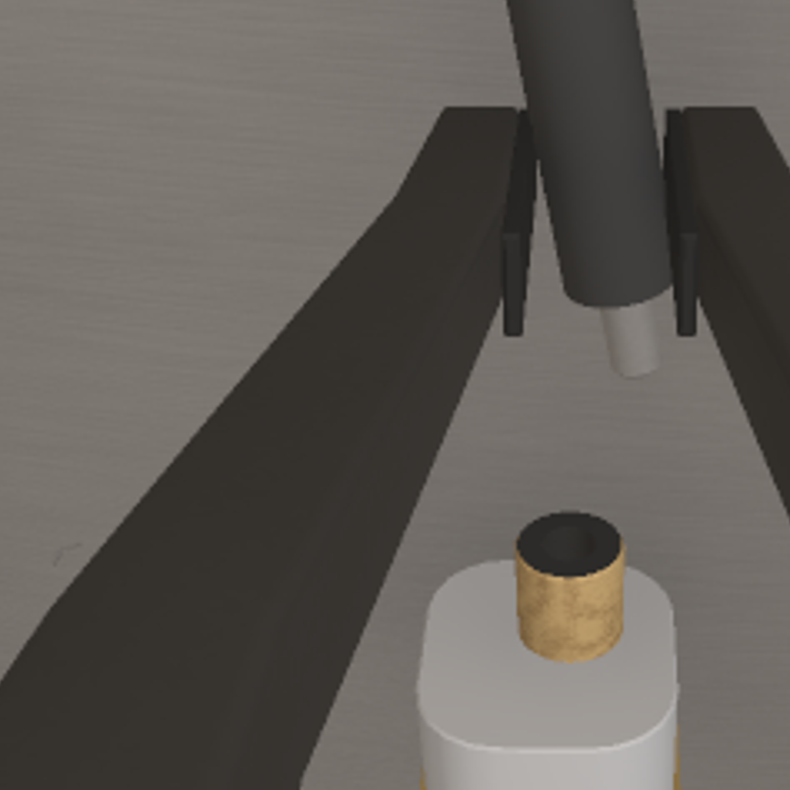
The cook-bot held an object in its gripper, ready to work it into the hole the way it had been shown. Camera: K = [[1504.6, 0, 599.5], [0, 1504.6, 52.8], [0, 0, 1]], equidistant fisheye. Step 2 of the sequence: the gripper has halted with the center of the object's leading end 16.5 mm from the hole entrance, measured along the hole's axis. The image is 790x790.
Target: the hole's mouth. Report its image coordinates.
(569, 544)

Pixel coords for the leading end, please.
(637, 368)

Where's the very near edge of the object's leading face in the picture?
(638, 378)

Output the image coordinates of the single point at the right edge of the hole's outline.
(596, 544)

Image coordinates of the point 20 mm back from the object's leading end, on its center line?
(606, 199)

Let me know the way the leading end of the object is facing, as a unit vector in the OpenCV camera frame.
[0.16, 0.92, 0.34]

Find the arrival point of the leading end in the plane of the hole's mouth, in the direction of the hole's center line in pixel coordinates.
(635, 493)

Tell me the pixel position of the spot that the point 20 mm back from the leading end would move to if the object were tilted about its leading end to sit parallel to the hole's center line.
(640, 197)

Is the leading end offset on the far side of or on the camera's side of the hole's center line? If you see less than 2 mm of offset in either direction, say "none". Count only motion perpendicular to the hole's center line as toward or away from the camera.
far side

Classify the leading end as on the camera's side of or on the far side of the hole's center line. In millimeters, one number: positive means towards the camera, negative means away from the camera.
-9

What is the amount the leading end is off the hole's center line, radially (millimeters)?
11
